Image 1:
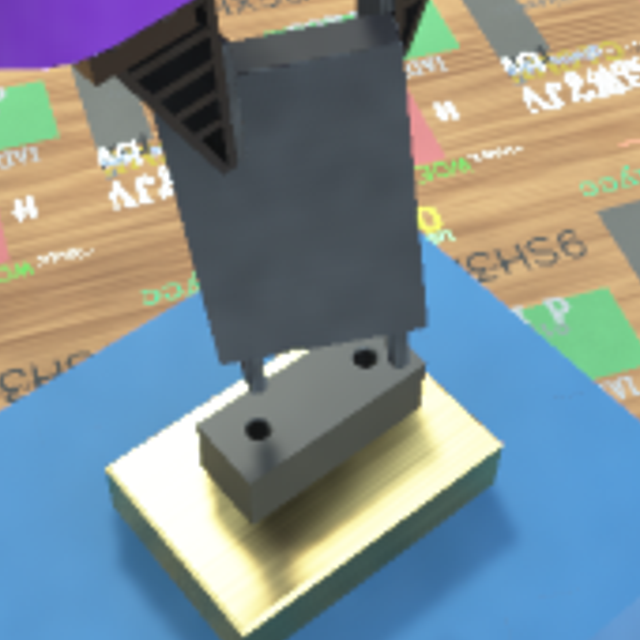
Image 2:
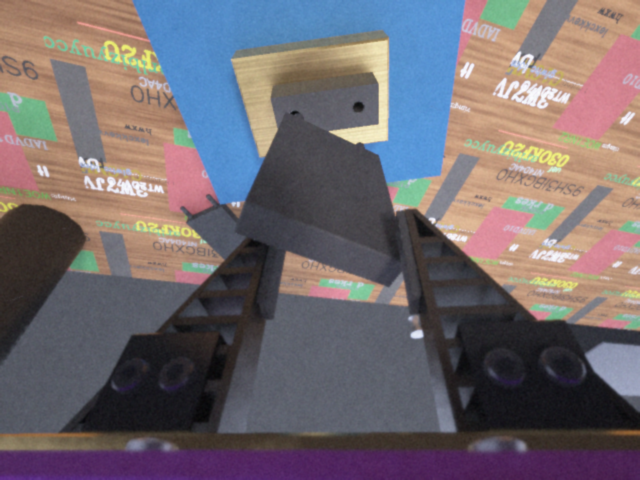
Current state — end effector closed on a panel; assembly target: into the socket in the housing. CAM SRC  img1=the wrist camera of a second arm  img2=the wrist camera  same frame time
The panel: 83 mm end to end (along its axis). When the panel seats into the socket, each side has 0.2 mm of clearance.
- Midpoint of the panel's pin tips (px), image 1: (328, 374)
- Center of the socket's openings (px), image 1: (312, 392)
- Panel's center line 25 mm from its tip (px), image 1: (314, 292)
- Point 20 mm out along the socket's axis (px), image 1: (313, 335)
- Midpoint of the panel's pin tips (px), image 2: (329, 132)
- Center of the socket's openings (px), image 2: (326, 111)
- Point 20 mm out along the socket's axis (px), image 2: (329, 130)
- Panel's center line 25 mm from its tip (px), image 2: (328, 154)
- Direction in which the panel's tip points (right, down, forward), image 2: [0.01, -0.59, 0.81]
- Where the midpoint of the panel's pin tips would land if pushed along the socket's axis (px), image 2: (328, 121)
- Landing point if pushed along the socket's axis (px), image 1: (327, 406)
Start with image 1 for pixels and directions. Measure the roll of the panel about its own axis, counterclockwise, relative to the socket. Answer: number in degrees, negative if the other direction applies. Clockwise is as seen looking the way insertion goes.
-31
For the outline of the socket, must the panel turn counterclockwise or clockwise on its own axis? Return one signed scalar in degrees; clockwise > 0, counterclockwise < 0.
-31
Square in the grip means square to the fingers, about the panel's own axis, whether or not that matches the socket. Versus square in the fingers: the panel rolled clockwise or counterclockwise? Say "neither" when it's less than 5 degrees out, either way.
Clockwise
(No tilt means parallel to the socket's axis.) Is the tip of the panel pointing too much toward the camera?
Yes
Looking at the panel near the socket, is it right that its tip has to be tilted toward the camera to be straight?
No
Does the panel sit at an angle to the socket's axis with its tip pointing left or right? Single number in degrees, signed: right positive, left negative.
7
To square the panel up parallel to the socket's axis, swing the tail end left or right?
Right
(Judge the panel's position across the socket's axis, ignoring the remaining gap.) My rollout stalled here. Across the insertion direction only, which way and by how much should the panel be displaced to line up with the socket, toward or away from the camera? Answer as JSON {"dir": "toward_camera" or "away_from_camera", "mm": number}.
{"dir": "away_from_camera", "mm": 3.5}
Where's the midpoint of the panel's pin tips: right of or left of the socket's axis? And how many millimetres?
Right, 3.2 mm
